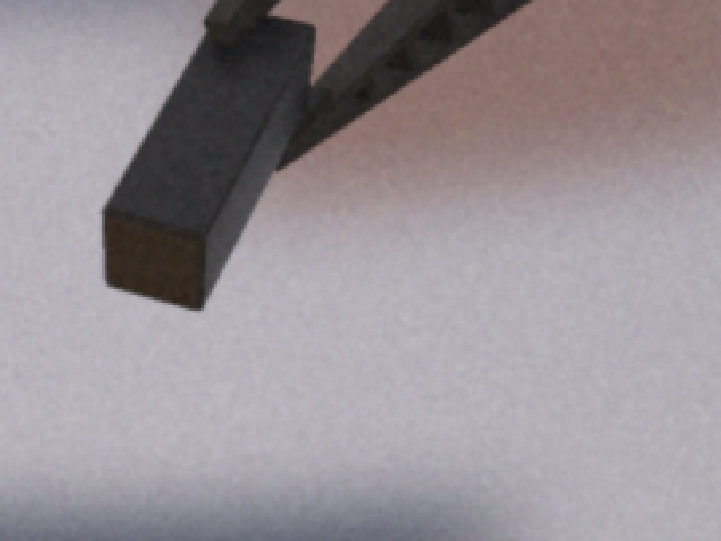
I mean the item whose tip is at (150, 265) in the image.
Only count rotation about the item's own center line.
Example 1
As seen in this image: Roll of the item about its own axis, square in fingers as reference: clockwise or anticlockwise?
clockwise
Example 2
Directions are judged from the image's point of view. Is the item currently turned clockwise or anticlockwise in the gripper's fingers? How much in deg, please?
clockwise, 22.1°
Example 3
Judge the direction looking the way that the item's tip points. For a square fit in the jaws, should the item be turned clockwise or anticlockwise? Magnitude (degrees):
clockwise, 22.1°
